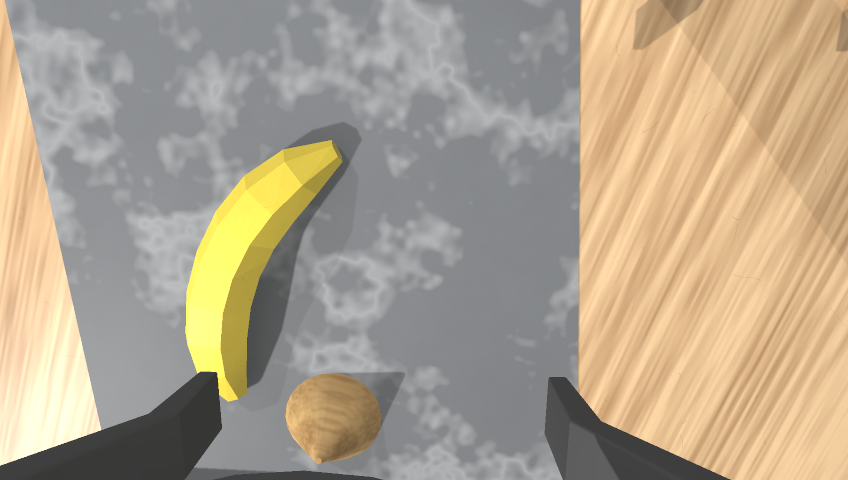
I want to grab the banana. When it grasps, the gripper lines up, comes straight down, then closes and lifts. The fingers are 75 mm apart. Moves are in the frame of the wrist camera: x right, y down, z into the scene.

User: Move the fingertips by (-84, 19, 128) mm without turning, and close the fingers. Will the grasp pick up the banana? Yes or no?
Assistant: Yes

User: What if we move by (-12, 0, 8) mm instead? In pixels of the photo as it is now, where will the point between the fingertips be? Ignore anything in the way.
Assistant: (338, 393)

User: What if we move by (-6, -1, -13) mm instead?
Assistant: (348, 418)

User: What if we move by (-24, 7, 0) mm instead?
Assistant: (279, 432)
